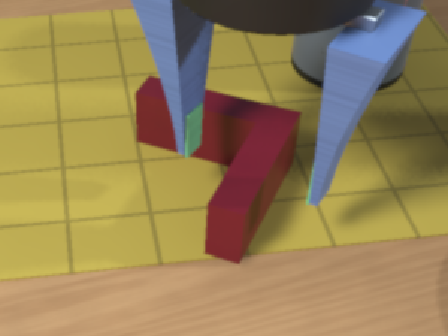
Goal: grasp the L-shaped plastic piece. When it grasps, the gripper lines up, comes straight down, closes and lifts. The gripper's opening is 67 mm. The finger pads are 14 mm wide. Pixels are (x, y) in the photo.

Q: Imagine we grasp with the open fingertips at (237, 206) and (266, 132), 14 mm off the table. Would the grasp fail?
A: Yes
